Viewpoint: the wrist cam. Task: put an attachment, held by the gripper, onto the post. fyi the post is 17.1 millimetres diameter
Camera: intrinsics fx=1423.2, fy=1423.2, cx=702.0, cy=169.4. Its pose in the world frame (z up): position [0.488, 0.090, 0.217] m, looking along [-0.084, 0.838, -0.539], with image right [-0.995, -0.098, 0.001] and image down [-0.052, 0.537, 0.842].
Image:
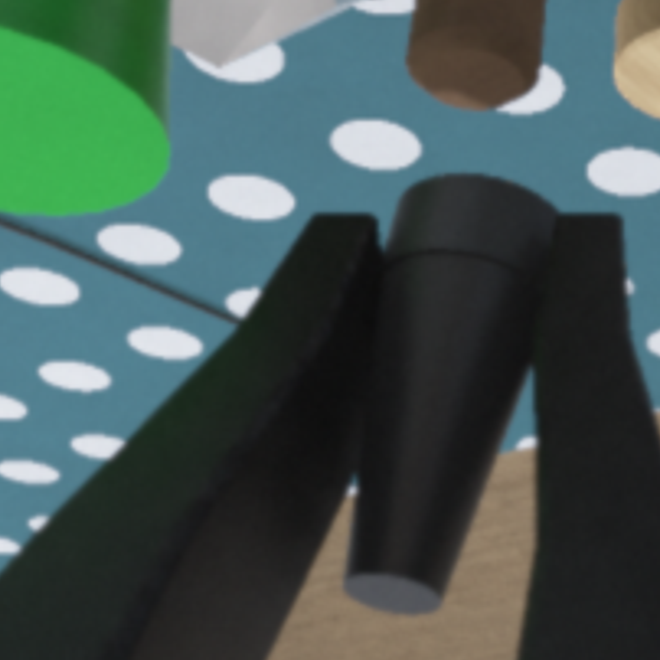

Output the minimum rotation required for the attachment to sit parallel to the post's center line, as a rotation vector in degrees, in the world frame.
[-5, -7, 0]

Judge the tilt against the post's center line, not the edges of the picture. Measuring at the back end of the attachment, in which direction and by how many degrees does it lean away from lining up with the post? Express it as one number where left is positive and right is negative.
+7°

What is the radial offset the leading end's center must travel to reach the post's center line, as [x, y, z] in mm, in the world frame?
[3.1, -2.4, 0.0]

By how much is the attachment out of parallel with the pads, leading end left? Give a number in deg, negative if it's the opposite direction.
-6

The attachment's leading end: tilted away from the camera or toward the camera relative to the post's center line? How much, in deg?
away, 5°

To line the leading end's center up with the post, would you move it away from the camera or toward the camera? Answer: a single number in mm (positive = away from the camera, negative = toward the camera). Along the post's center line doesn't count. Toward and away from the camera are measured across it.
-2.1

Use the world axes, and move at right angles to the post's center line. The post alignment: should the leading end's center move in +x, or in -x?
+x

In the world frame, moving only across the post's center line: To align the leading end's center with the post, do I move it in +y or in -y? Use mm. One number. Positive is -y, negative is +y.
2.4

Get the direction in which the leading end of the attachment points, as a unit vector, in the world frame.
[-0.12, 0.09, -0.99]
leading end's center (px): [485, 227]
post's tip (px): [472, 80]
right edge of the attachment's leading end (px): [573, 244]
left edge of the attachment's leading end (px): [396, 209]
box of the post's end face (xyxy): [420, 49, 524, 110]
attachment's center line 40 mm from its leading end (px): [406, 539]
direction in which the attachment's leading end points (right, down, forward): [0.11, -0.78, 0.62]
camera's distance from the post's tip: 18.2 cm

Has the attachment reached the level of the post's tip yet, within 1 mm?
no
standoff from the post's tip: 19.8 mm
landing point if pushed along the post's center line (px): [497, 93]
